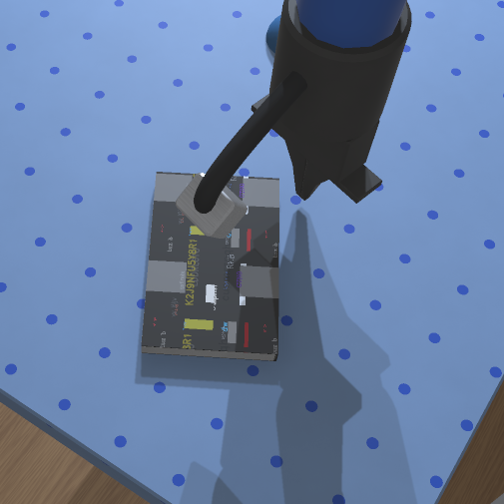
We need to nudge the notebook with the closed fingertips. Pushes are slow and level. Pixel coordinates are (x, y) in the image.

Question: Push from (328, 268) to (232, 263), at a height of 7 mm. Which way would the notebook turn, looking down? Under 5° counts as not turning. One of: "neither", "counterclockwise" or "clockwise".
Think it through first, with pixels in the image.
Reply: In the image, it goes mostly left.
The center of mass is at (213, 262).
The push's line passes through the center of mass.
Pushing left, through the center of mass, slides it with almost no turn.
Answer: neither
